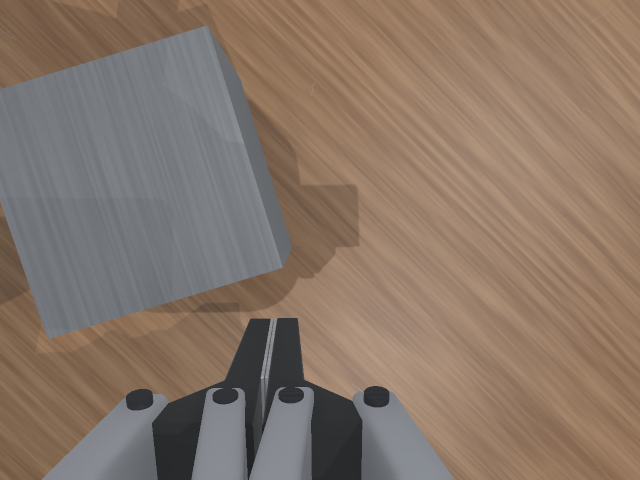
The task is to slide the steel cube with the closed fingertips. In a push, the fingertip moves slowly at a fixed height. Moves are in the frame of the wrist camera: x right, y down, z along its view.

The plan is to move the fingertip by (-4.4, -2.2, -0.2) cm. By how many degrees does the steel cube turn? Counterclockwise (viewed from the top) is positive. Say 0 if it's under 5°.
-21

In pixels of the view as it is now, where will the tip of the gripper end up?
(95, 257)

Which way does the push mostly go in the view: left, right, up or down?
left

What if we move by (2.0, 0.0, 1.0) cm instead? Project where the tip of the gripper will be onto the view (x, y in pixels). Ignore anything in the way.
(354, 339)

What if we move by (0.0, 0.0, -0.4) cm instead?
(273, 349)

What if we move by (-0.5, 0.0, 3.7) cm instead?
(268, 324)

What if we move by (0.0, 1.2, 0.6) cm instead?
(276, 389)

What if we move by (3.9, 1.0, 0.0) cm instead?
(429, 387)

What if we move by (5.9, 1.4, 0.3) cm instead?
(509, 398)
